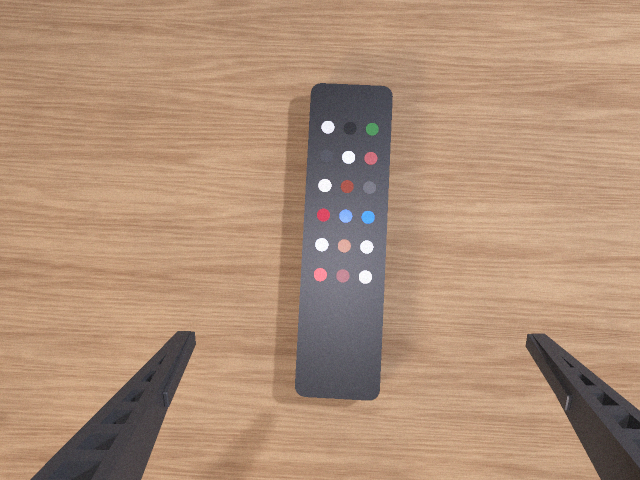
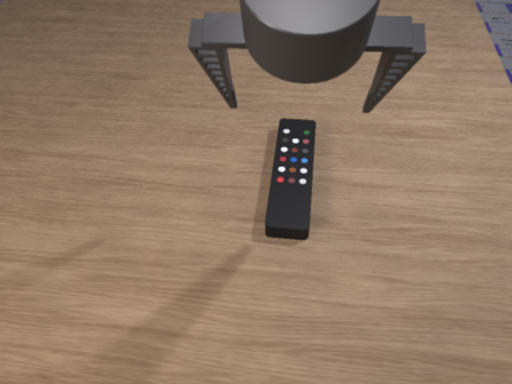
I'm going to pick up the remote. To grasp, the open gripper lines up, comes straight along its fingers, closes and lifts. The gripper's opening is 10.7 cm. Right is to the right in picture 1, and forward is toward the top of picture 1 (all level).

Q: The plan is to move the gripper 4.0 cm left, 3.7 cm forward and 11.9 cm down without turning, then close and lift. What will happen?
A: A finger hits the remote on the way in.
